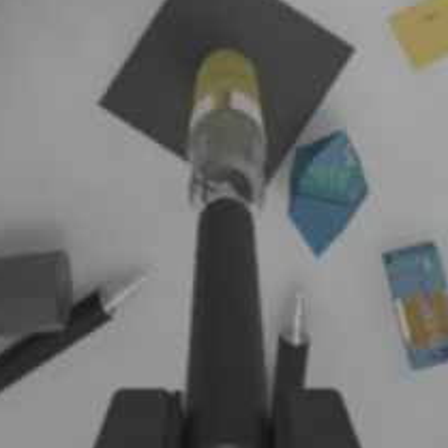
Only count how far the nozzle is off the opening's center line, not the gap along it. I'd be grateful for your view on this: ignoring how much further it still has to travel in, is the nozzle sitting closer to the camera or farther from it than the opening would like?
closer
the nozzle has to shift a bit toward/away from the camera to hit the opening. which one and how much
away, 2.7 mm
